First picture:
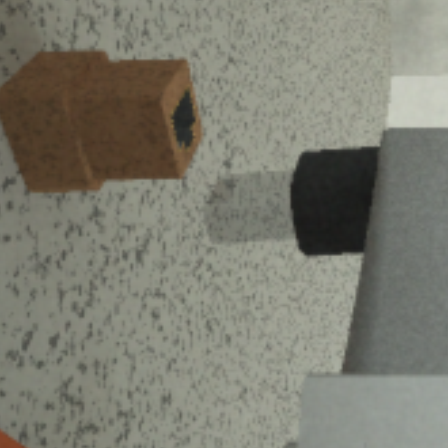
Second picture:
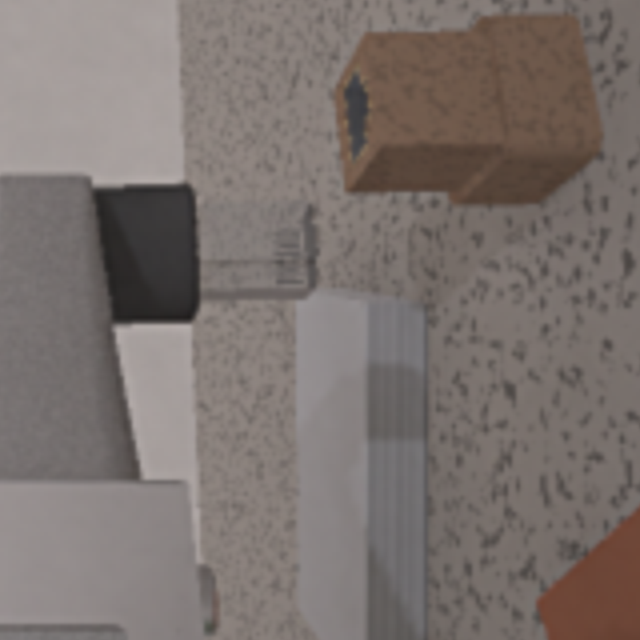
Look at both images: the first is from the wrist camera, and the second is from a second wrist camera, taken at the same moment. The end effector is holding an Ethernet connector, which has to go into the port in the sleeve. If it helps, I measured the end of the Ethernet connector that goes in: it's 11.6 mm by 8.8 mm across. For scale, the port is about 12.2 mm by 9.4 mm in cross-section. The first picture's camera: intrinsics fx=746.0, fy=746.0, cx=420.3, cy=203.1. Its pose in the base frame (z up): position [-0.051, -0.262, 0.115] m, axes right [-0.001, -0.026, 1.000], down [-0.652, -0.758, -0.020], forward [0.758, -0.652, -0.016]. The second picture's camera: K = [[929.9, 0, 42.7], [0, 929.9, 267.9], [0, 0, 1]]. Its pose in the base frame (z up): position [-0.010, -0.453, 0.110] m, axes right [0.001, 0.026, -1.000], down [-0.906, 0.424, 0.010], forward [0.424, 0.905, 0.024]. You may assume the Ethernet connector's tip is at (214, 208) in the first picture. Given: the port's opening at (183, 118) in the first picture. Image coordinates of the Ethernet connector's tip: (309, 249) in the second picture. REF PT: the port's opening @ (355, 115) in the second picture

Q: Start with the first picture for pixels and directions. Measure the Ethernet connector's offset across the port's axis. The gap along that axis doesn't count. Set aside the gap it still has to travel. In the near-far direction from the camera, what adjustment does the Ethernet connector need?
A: Move it farther from the camera.

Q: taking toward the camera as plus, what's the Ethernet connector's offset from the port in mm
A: +16 mm

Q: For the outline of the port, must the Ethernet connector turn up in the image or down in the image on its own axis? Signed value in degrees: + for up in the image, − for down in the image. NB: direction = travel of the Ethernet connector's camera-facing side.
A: -3

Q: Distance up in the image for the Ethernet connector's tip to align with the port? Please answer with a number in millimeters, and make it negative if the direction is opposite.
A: 16

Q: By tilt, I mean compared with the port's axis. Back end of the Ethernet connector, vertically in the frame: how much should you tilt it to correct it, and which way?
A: 2°, down

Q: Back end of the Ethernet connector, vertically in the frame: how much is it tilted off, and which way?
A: 2°, up
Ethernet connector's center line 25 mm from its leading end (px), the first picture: (361, 199)
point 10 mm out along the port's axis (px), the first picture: (236, 116)
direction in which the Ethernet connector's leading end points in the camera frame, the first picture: [-1.00, 0.06, 0.05]
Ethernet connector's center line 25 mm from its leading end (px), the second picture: (117, 256)
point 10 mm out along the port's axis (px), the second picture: (285, 116)
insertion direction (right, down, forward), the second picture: [1.00, -0.01, -0.02]
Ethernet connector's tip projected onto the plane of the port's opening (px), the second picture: (386, 249)
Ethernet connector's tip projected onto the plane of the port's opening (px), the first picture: (155, 209)
